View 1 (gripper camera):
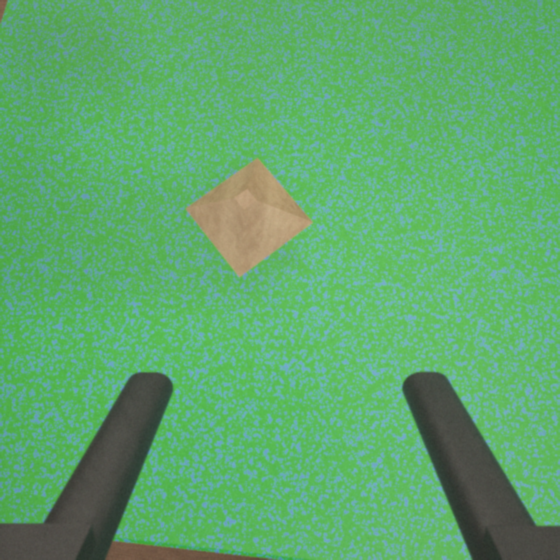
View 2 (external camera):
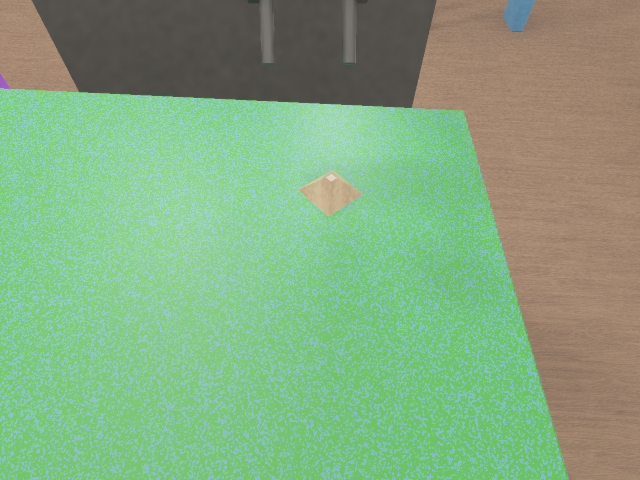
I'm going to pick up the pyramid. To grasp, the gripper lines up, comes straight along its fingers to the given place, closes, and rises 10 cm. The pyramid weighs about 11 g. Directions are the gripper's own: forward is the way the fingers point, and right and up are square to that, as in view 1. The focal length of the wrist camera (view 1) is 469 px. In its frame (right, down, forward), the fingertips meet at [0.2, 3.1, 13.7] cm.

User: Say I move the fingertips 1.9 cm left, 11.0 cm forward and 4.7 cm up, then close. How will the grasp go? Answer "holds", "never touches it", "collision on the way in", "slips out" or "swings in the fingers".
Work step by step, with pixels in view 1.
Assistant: Open fingertips: [177, 174] and [315, 173]
Their height above the table: 2.5 cm
Way in: clear.
Between the pads: nothing. They close 0.4 cm to the side of it.
Answer: never touches it

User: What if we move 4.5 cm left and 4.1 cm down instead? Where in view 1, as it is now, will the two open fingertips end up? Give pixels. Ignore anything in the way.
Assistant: [45, 495] and [248, 495]

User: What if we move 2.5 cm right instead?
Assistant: [258, 384] and [485, 384]

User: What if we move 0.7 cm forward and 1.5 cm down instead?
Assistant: [183, 411] and [391, 411]

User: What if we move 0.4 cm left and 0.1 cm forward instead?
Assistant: [160, 383] and [385, 383]

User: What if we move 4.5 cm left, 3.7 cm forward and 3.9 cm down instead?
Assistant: [91, 417] and [258, 418]

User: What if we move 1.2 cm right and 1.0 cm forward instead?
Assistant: [218, 367] and [431, 367]

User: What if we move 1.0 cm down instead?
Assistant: [177, 414] and [398, 414]

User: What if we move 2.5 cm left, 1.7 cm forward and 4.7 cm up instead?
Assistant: [89, 213] and [314, 212]
